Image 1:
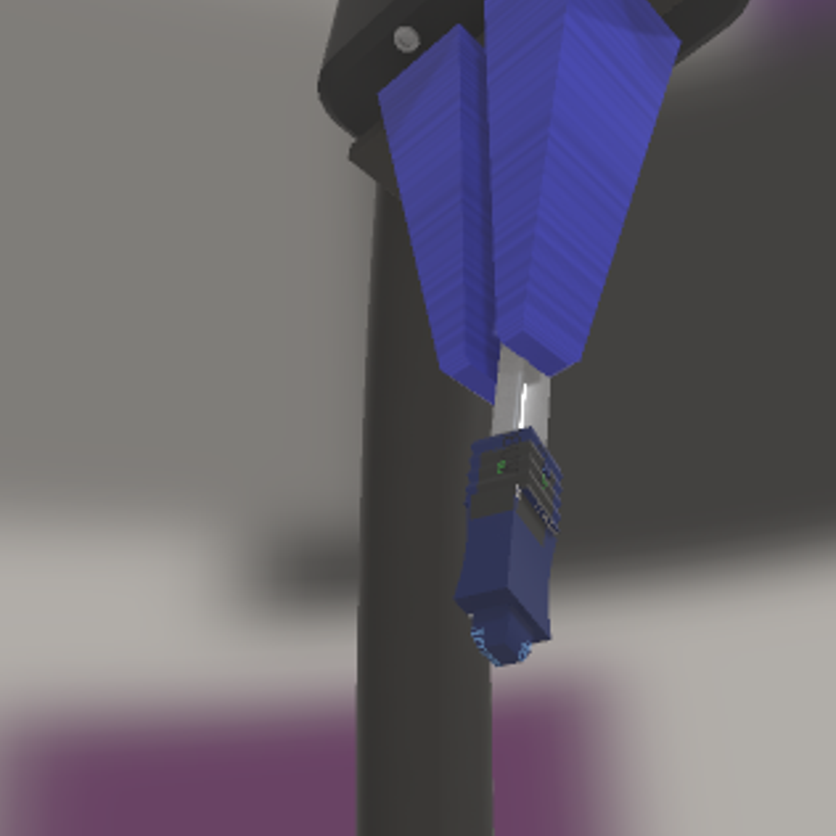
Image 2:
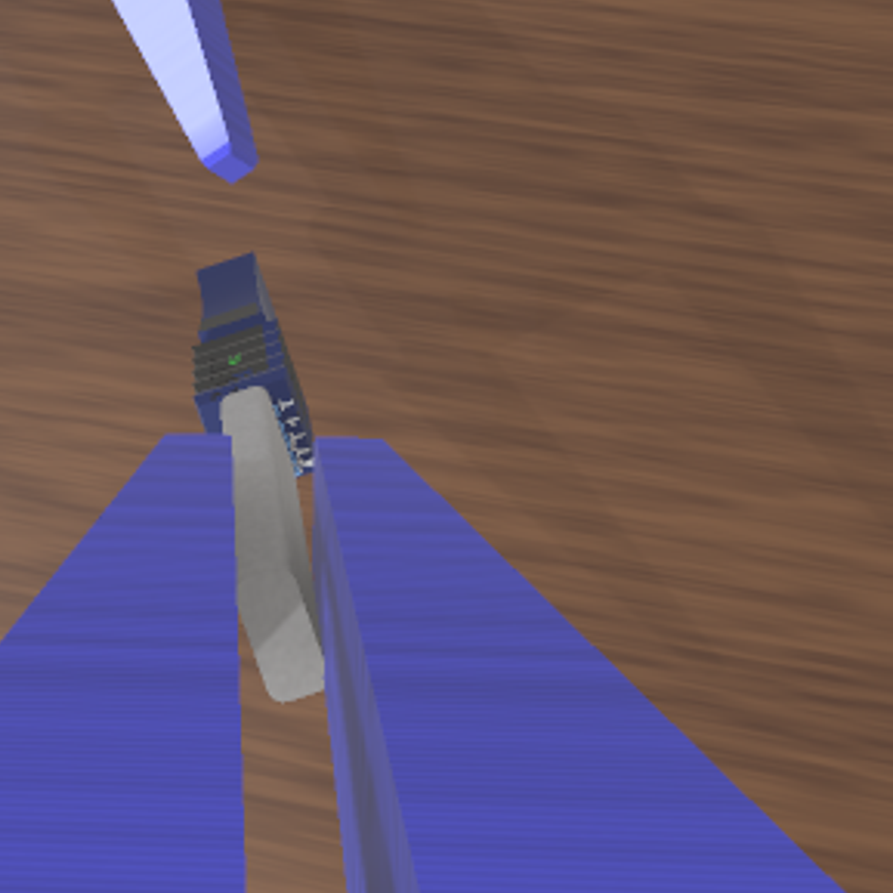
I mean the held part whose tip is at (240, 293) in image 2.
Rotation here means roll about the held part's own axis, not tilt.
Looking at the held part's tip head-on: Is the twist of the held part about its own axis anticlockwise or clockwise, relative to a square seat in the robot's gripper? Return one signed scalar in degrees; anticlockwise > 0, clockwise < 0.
-19
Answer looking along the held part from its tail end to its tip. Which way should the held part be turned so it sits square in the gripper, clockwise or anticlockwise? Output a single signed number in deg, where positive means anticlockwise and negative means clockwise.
-19
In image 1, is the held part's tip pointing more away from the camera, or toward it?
toward
